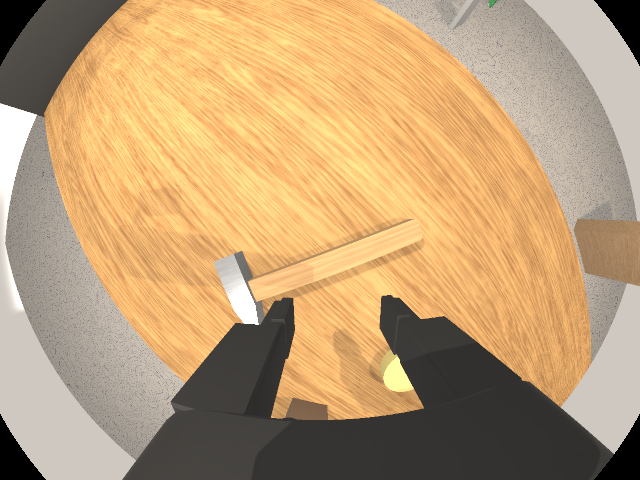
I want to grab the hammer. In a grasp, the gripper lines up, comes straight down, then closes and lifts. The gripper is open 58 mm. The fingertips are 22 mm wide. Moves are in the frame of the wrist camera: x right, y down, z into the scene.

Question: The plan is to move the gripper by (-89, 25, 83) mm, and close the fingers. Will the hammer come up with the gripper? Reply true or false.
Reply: true

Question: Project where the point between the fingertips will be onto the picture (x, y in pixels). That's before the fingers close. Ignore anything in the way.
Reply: (248, 309)

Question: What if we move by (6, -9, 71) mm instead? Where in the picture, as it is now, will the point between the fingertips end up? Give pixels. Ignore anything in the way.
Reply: (338, 282)

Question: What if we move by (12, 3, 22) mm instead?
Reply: (351, 308)

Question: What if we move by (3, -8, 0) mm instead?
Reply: (342, 303)

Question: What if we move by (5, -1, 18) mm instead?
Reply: (342, 305)
